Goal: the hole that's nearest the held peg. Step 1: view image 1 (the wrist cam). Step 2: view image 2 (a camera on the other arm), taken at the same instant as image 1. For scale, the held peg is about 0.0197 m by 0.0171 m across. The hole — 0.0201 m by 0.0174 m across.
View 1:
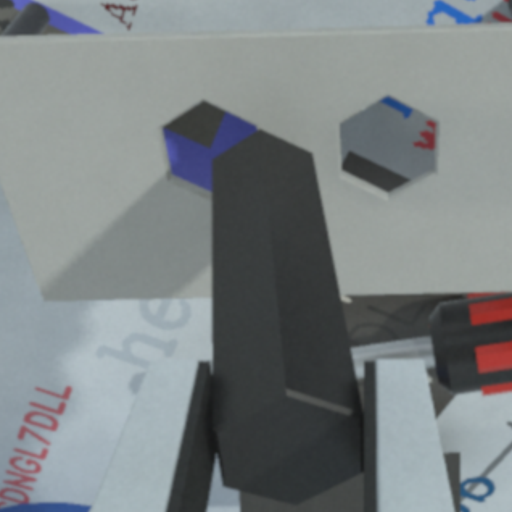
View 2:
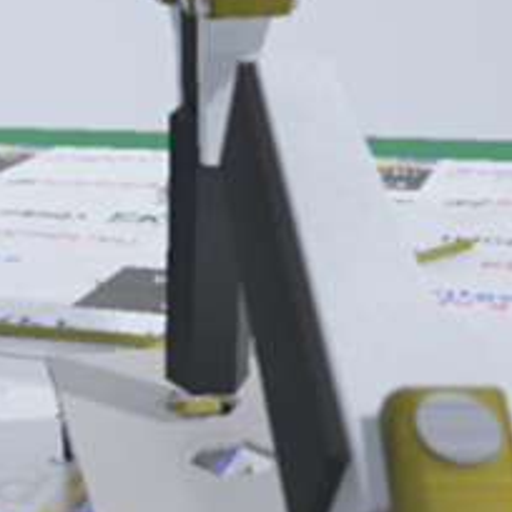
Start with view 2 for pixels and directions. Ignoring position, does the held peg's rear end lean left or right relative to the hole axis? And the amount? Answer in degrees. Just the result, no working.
right, 3°
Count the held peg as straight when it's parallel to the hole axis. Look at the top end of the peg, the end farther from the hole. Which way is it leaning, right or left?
Right
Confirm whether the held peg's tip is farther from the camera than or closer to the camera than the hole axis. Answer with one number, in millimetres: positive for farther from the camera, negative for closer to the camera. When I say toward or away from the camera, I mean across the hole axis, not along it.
-10
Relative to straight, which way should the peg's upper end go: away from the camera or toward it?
Its upper end should go away from the camera.
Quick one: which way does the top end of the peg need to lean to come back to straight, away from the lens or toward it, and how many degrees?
Away from the lens, 7°
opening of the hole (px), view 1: [212, 154]
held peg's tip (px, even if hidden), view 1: [264, 181]
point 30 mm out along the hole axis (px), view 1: [186, 249]
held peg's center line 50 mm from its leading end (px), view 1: [283, 369]
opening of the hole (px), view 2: [198, 402]
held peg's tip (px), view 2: [206, 379]
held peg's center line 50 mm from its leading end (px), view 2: [212, 175]
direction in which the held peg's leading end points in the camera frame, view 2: [0.02, 0.96, 0.26]
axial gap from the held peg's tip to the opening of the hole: 10 mm
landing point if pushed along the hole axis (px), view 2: [207, 418]
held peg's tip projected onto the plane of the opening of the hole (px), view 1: [269, 154]
